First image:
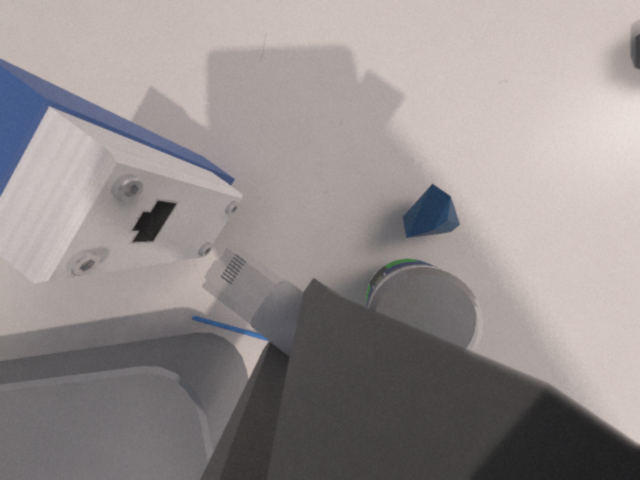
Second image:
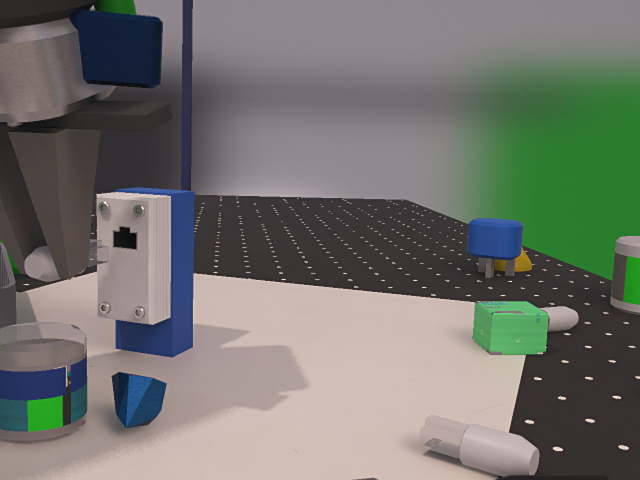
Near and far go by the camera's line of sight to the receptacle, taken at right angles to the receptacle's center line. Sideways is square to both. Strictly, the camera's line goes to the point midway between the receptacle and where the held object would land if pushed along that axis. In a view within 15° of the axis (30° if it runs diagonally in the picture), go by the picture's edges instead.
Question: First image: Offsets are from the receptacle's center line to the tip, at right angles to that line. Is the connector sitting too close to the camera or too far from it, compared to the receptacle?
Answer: Too far
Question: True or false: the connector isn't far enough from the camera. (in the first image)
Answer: False
